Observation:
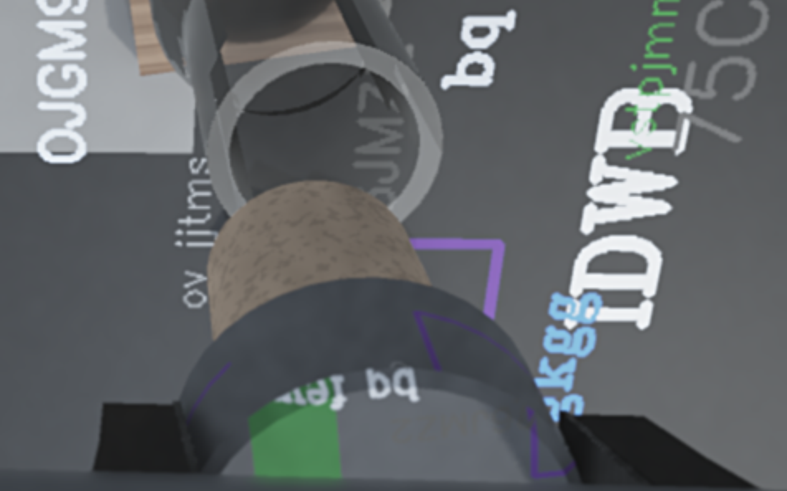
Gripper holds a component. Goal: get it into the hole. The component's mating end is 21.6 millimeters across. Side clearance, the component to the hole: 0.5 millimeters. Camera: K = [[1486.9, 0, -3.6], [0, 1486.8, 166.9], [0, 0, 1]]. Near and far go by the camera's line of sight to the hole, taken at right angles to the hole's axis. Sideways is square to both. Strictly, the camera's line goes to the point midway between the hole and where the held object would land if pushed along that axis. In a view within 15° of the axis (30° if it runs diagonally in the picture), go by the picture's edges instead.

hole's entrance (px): (324, 150)
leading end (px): (309, 271)
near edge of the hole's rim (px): (298, 68)
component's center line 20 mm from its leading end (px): (341, 385)
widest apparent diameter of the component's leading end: 206 px
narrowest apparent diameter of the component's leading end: 173 px
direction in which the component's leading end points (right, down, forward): [0.05, -0.44, 0.89]
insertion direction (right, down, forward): [0.05, -0.43, 0.90]

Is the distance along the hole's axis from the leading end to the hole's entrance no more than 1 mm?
no

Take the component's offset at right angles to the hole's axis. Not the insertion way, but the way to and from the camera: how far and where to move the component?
3.5 mm farther from the camera

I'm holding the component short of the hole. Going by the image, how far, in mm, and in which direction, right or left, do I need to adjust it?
5.5 mm, right

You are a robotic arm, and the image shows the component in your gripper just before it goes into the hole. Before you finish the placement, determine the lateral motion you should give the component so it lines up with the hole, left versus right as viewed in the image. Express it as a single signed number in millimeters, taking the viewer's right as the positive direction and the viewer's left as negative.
+5.5 mm

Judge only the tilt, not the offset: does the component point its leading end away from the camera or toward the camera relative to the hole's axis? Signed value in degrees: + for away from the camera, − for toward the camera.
-1
